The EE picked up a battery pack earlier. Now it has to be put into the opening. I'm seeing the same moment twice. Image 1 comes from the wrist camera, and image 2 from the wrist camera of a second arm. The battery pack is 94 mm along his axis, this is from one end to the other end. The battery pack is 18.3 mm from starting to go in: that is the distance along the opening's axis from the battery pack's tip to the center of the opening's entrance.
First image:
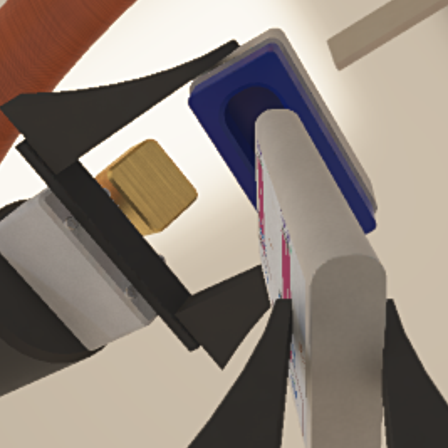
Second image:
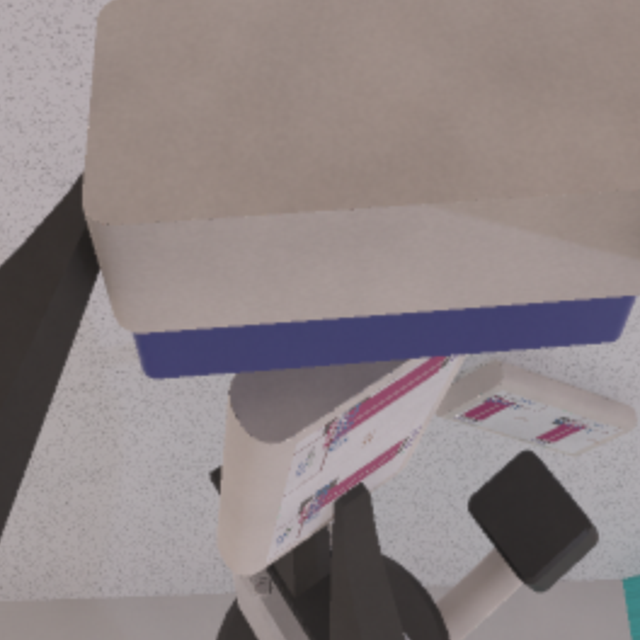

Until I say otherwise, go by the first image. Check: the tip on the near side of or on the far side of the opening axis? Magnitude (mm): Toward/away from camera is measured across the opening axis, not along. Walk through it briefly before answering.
The first image: tip at (279, 190), opening at (285, 166)
The second image: tip at (370, 335), opening at (376, 262)
Let g be the gap along the axis, d the offset away from the first image's camera, and s the offset to the right in the first image
s ≈ -1.1 mm
In the first image it looks 6.7 mm out along the axis: 0.3 g + 0.95 d + 0.01 s = 6.7
In the second image it looks 10.9 mm out along the axis: 0.52 g + 0.59 d - 0.62 s = 10.9
Solving: g = 18.1 mm, d = 1.3 mm
So: 1.3 mm to the far side
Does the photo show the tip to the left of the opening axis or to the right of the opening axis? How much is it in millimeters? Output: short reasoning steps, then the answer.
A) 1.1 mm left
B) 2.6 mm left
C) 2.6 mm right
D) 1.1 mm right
Tip at (279, 190), opening at (285, 166)
Gap along the axis ≈ 18.3 mm
Pushed straight in, it lands at (281, 170)
Its miss has a component of 3.6 px left
Scale that way ≈ 3.36 px/mm
Offset = 3.6 / 3.36 = 1.1 mm
So: A
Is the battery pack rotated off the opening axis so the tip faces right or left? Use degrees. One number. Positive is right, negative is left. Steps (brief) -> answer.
Tip at (279, 190)
50 mm back along its center line: (307, 268)
If it were straight, that would be at (272, 266)
The difference has a component of 34.6 px right
At about 4.6 px/mm, that's 34.6 / 4.6 = 7.5 mm
Its back end leans asin(7.5 / 50) = 9° that way, so its tip points left
So: -9
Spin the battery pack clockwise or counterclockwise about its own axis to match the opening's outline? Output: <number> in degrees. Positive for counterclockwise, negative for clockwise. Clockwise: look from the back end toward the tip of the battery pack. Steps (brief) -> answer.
Across its tip, its midline runs from (256, 191) to (301, 188)
Matched to the opening, that would run from (259, 201) to (298, 178)
So it's rolled about 30° clockwise
So: 30
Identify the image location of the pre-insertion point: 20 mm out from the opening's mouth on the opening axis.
(283, 188)
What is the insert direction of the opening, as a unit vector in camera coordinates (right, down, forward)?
[-0.05, -0.34, 0.94]
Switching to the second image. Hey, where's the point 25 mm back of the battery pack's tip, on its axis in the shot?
(351, 390)
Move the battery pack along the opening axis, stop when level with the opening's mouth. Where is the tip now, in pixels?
(374, 272)
